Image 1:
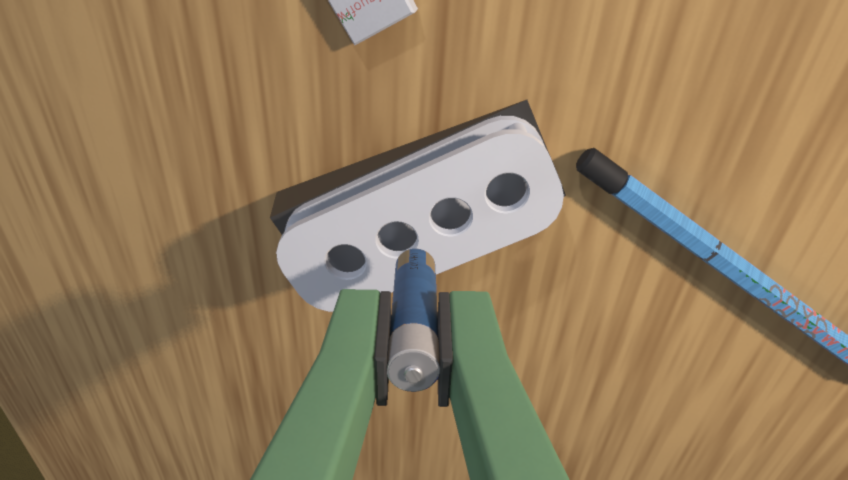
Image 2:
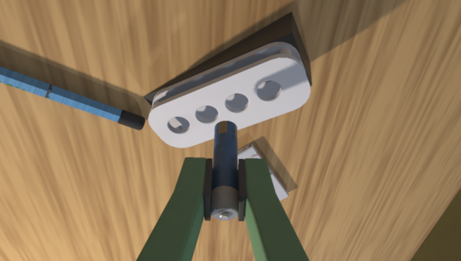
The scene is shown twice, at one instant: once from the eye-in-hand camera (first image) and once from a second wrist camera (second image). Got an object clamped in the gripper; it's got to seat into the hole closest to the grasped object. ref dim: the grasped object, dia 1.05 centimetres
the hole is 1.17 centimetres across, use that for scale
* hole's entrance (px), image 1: (397, 240)
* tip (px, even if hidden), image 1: (415, 265)
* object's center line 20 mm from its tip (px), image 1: (414, 306)
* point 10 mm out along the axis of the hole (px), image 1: (395, 258)
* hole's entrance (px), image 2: (237, 103)
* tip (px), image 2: (225, 127)
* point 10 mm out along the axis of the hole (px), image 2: (237, 116)
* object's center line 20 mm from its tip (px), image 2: (225, 162)
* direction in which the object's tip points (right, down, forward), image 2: [0.00, -0.74, 0.67]
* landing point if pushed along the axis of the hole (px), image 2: (226, 106)
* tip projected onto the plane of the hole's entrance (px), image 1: (416, 235)

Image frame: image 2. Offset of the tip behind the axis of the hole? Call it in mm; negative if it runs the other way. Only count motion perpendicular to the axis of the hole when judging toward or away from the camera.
1.7

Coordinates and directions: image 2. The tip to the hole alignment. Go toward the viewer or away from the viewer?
toward

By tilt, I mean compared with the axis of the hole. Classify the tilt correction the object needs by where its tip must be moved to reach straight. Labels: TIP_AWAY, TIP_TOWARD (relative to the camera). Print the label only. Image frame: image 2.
TIP_AWAY

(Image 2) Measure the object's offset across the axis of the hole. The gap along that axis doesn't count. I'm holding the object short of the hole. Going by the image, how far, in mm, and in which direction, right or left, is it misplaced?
5.5 mm, left

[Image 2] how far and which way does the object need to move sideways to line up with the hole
5.5 mm right
